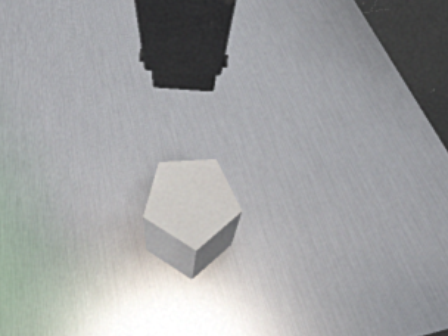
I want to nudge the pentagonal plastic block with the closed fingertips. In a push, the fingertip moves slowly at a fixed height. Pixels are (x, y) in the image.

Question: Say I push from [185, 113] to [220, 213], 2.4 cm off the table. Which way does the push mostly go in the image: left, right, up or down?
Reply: down

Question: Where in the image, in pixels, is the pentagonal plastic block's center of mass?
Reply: [189, 217]

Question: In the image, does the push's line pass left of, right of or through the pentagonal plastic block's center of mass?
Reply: Right of it

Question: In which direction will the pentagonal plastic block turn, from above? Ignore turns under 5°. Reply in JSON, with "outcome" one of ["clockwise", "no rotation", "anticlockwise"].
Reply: {"outcome": "clockwise"}
